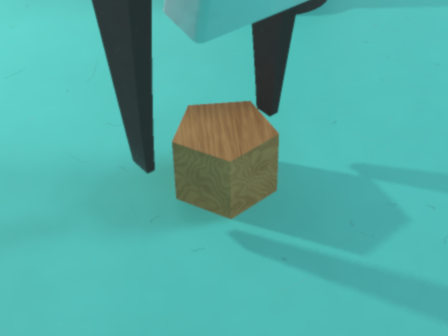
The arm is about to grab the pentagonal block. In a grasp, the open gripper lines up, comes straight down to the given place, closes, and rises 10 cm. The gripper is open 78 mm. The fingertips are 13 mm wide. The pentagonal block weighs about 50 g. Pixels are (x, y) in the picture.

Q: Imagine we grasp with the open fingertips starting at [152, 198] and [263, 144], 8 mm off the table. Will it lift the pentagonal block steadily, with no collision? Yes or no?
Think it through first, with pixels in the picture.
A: Way in: clear.
The fingers overlap it by 31 mm from their tips.
Width at the pads: 56 mm
Once gripped, the pads press on it head-on.
Weight: about 50 g
Center of mass: [224, 156], 7 mm horizontally from the middle of where it's gripped
The pads can hold that.
Answer: Yes
